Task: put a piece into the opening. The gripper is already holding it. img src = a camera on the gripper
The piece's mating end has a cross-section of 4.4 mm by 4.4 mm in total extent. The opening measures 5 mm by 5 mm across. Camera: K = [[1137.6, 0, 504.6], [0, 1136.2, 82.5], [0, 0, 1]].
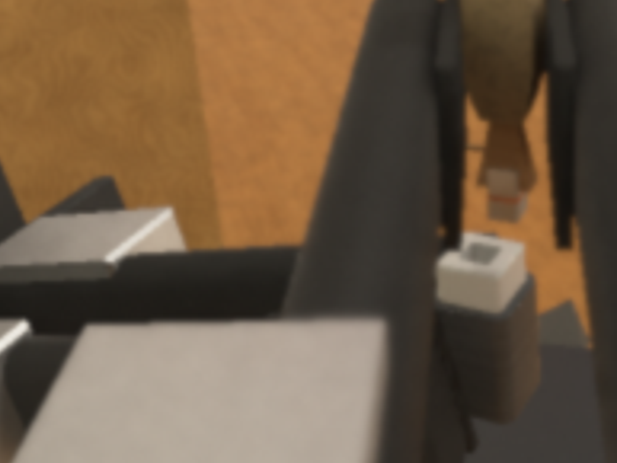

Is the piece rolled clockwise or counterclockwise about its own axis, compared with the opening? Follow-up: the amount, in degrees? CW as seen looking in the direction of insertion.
Can't tell exactly from this view: somewhere between 1 degree counterclockwise and 46 degrees counterclockwise. A closer look or another angle would help.
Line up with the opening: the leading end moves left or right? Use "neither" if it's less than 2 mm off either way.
Left
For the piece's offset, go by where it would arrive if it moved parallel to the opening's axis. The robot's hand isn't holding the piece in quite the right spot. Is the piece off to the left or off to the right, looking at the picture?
It's off to the right.
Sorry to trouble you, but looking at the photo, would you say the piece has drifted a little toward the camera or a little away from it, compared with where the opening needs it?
toward
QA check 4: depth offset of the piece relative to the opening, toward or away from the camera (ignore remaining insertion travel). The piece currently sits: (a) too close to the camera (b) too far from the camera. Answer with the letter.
a
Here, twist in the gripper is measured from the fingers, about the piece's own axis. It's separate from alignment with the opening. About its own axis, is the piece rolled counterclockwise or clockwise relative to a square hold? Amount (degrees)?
Unclear from this view: somewhere between 54 degrees clockwise and 10 degrees clockwise. A closer look or another angle would help.
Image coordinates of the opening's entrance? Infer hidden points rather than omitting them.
[480, 253]
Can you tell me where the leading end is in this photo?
[507, 214]
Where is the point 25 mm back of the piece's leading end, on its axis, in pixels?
[504, 43]
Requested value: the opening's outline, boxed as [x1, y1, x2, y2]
[456, 241, 503, 265]
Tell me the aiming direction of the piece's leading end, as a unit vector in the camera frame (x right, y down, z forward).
[0.02, 0.91, 0.41]
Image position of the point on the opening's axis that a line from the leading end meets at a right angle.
[477, 205]
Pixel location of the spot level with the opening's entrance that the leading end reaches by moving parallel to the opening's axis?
[510, 263]
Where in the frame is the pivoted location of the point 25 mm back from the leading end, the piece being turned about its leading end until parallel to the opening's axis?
[498, 42]
